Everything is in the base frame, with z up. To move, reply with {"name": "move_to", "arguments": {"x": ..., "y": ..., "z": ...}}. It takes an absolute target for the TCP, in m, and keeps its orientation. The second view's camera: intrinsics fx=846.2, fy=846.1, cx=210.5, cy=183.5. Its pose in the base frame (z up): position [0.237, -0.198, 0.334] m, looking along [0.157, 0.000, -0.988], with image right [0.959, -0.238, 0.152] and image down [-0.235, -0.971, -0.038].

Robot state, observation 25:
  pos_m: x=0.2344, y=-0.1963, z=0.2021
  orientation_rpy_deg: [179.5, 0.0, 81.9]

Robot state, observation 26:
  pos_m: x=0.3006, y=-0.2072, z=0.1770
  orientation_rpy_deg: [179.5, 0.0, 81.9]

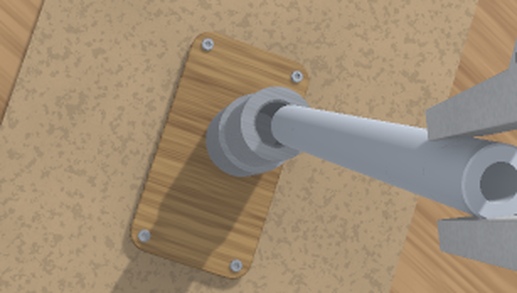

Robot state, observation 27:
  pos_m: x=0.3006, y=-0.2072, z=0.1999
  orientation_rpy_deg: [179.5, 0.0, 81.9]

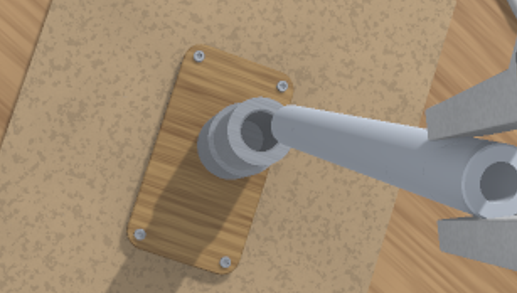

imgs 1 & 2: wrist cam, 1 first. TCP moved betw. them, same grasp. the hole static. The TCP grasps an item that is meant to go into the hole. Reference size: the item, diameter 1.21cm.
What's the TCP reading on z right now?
0.1999
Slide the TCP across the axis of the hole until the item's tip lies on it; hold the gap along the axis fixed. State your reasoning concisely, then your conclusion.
Now at x=0.3006, y=-0.2072, z=0.1999
Move by x=-0.0035, y=0.0015, z=0.0000
x: 0.3006 - 0.0035 = 0.2971
y: -0.2072 + 0.0015 = -0.2057
z: 0.1999 + 0.0000 = 0.1999
Answer: {"name": "move_to", "arguments": {"x": 0.2971, "y": -0.2057, "z": 0.1999}}
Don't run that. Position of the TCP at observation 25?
x=0.2344, y=-0.1963, z=0.2021
